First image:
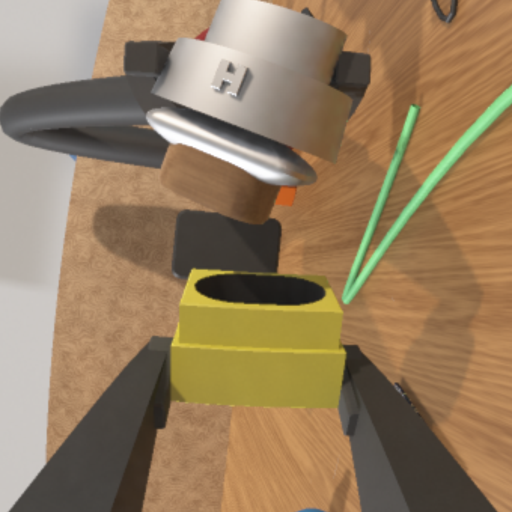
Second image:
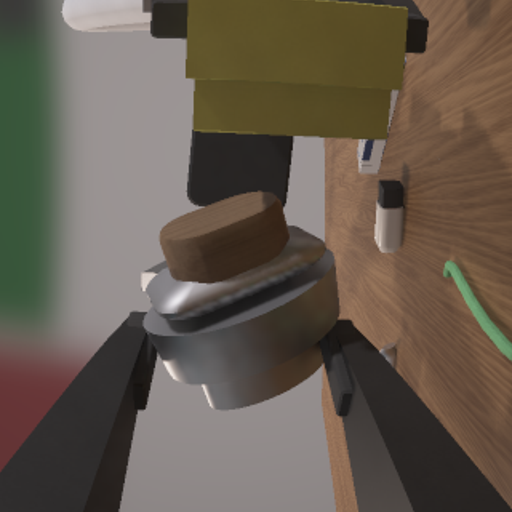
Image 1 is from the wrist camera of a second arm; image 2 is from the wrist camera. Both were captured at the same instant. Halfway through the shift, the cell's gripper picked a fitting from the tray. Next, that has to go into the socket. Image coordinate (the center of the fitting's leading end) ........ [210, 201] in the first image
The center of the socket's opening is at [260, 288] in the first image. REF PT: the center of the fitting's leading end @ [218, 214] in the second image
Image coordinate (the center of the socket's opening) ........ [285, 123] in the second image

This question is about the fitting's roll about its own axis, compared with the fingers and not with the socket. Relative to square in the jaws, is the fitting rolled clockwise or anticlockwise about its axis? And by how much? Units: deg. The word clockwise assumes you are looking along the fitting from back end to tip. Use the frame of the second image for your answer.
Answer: 20° clockwise

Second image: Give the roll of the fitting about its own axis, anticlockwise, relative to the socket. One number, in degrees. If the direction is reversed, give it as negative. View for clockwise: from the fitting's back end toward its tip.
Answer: -21

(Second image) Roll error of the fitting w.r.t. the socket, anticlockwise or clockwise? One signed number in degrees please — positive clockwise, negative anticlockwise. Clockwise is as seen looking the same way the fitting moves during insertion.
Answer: 21

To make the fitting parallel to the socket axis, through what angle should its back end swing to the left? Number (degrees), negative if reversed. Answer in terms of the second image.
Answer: 18

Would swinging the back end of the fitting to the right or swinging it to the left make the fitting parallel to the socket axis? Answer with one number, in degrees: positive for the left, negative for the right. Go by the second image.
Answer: 18
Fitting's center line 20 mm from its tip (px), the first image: [241, 120]
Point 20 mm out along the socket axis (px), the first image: [265, 207]
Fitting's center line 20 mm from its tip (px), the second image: [242, 293]
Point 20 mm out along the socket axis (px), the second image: [278, 214]
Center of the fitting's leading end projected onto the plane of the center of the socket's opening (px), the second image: [222, 119]
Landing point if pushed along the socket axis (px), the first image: [207, 286]

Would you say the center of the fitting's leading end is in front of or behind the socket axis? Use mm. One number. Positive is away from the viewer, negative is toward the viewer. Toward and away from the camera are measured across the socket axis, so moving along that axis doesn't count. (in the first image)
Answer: -0.9
